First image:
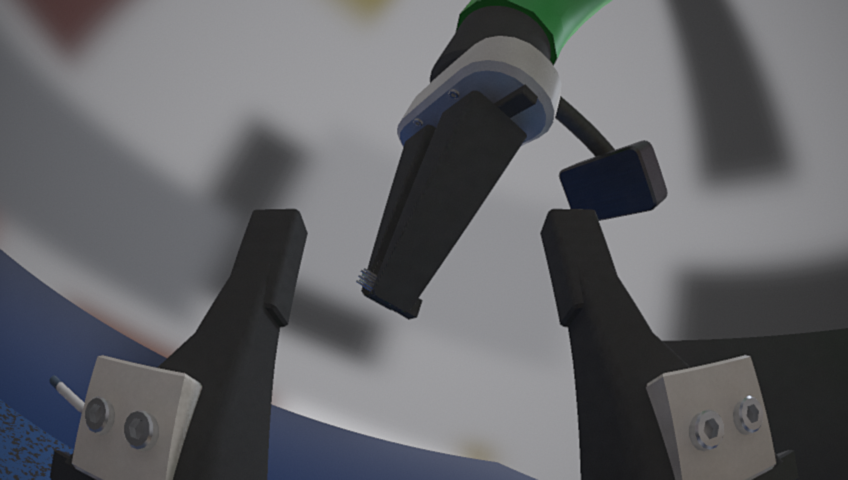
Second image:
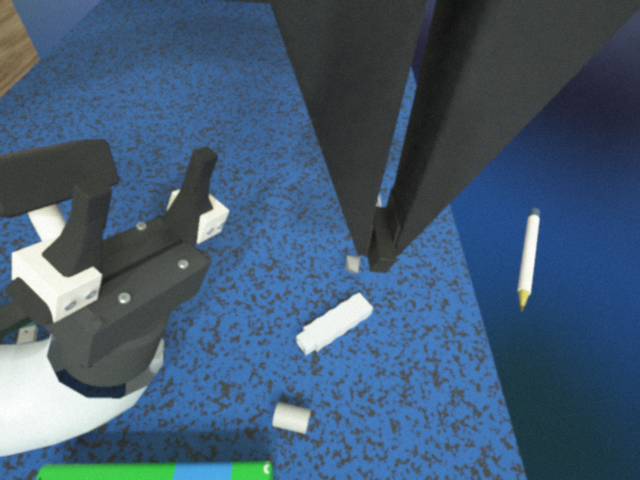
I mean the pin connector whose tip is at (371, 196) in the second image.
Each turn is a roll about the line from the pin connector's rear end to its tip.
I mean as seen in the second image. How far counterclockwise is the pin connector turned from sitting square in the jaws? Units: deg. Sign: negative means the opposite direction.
-13
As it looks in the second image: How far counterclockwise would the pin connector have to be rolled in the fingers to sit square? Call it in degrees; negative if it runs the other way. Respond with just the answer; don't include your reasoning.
13
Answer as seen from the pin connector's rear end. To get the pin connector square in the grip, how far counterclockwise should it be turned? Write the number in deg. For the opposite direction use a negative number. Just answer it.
13
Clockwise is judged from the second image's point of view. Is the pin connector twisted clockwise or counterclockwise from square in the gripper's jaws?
clockwise
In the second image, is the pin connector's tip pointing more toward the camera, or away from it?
away
